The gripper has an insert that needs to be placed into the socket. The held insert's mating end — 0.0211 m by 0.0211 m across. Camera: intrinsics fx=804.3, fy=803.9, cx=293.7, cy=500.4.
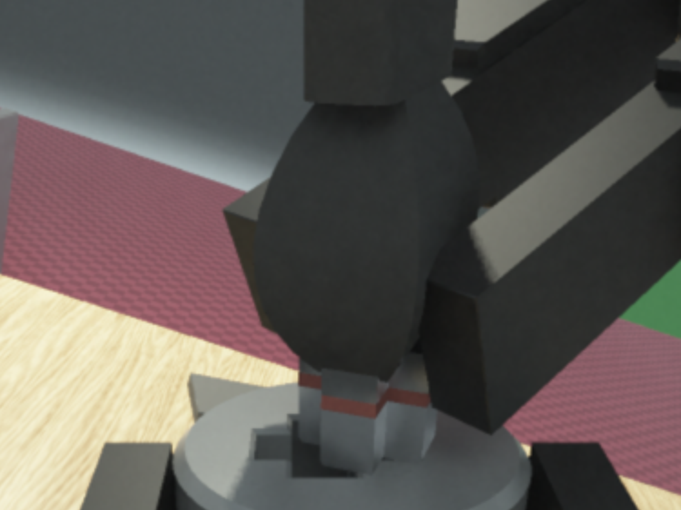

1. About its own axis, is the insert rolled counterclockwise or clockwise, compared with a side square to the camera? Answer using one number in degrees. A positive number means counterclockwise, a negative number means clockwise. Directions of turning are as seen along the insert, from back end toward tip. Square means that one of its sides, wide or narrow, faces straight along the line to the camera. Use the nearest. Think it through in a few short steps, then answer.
Across its tip, its midline runs from (310, 430) to (424, 452)
Square to the camera, that would run from (307, 438) to (426, 443)
So it's rolled about 16° clockwise
So: -16
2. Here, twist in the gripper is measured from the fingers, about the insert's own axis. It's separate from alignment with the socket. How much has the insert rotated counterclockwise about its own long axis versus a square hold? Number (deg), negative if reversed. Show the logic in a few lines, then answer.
Across its tip, its midline runs from (310, 430) to (424, 452)
Square in the fingers, that would run from (326, 420) to (410, 464)
So it's rolled about 27° counterclockwise
So: +27
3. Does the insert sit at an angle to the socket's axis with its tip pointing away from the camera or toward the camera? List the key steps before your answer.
If it were straight, the insert would be seen about 64° from end-on
It's seen about 60° from end-on
Its back end leans 64 - 60 = 4° toward the camera, so its tip points away from the camera
So: away
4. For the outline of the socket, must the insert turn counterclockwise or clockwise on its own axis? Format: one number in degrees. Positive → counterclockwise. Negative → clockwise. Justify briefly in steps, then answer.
Across its tip, its midline runs from (310, 430) to (424, 452)
Matched to the socket, that would run from (306, 441) to (426, 440)
So it's rolled about 22° clockwise
So: +22
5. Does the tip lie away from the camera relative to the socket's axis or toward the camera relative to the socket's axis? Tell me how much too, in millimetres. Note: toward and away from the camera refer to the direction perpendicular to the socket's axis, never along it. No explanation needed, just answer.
toward, 0.3 mm
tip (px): (366, 441)
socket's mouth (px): (322, 443)
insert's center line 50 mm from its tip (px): (382, 115)
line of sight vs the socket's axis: 64 degrees
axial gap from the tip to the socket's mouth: 0.8 mm
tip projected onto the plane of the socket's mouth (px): (366, 445)
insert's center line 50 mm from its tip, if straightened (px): (382, 112)
